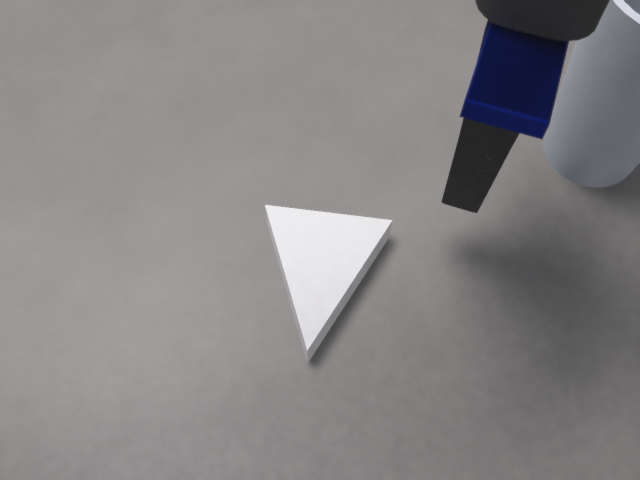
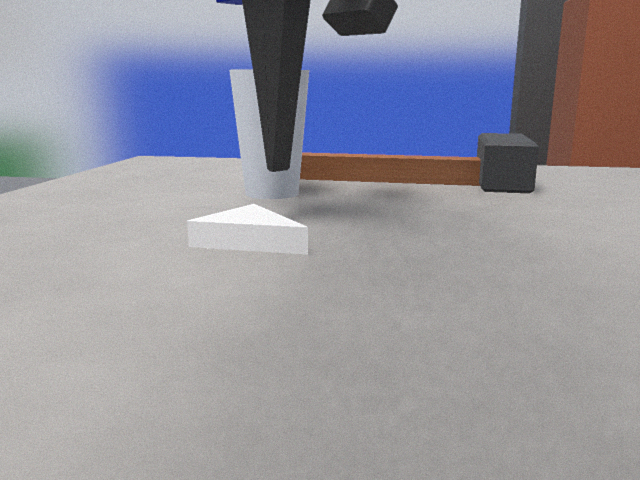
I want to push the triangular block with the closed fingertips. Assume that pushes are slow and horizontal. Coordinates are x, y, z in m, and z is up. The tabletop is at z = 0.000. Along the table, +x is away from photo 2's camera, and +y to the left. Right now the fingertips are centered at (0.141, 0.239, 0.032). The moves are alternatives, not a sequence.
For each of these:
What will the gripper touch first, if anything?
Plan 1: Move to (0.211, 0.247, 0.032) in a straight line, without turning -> The cup
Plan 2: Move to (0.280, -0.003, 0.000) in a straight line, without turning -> The mallet
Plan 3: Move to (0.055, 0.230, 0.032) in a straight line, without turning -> Nothing
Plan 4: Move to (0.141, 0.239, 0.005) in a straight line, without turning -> Nothing
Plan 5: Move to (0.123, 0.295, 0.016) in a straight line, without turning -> Nothing
